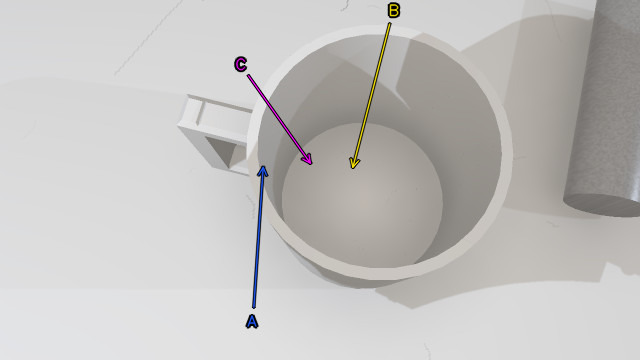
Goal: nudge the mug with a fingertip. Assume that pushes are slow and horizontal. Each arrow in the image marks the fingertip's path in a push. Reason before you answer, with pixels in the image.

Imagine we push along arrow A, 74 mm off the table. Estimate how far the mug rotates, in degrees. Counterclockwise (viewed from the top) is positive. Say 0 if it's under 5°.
Center of mass: [353, 179]
Path: [253, 307] to [263, 167]
Looking along the push, its line passes 32 mm left of the center of mass.
Pushing on the left turns it clockwise.
Answer: -25
